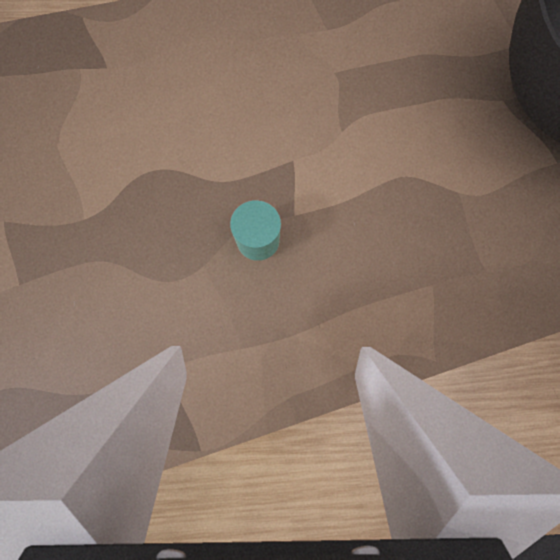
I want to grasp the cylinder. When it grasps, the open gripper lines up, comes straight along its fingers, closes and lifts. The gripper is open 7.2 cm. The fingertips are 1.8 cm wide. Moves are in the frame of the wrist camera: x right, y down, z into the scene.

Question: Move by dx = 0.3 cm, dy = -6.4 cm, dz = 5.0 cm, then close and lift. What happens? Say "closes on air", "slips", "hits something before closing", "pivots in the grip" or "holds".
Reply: holds
